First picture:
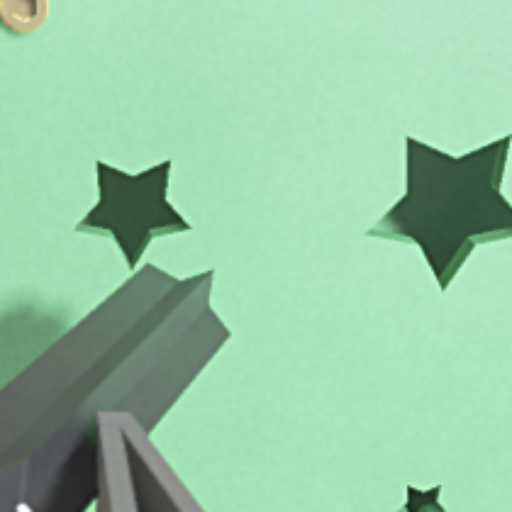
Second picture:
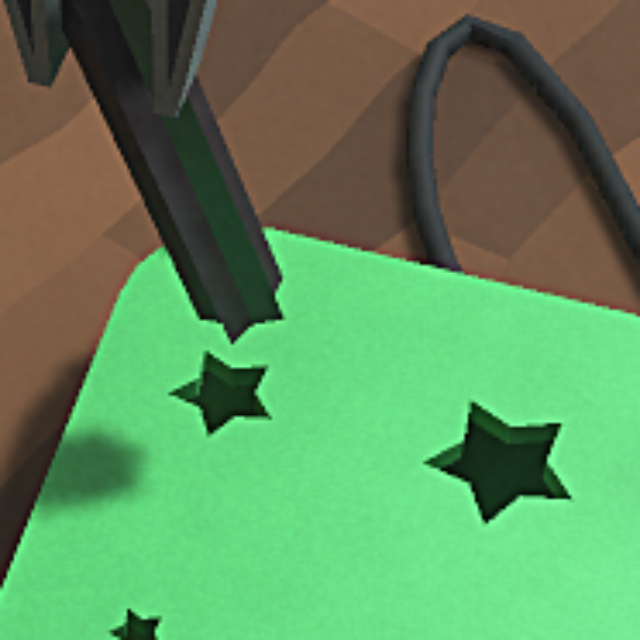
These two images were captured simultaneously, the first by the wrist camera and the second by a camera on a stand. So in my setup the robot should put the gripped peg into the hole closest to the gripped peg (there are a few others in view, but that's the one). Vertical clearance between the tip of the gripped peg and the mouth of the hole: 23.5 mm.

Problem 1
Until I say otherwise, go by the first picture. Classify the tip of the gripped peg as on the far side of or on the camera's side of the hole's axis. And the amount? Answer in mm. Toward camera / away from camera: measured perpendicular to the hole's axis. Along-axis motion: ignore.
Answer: 5.3 mm to the far side
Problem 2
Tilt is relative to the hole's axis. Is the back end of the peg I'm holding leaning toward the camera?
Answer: Yes.
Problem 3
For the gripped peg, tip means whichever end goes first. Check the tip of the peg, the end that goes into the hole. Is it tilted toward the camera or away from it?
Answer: Away from it
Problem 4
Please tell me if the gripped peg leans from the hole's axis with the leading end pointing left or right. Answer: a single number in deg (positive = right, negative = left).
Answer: 20
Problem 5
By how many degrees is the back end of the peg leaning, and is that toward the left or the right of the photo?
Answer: 20°, toward the left.
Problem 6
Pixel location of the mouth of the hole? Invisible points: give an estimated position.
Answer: [132, 210]
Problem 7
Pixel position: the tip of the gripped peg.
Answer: [179, 310]
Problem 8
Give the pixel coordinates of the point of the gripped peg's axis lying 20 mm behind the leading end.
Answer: [119, 371]
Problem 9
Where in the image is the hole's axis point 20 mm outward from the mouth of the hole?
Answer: [145, 257]
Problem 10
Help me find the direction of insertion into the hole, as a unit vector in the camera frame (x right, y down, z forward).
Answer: [0.00, -0.39, 0.92]
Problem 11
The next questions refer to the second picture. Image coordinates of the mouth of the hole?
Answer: [224, 392]
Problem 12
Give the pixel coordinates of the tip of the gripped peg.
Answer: [246, 309]
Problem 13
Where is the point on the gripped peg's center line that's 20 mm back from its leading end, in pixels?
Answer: [192, 188]
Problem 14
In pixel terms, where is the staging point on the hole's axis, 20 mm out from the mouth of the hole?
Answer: [229, 293]
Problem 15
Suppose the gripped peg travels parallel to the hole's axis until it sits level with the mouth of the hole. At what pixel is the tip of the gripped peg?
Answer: [239, 426]
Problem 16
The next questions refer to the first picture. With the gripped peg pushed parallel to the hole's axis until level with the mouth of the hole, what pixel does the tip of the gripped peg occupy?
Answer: [160, 249]
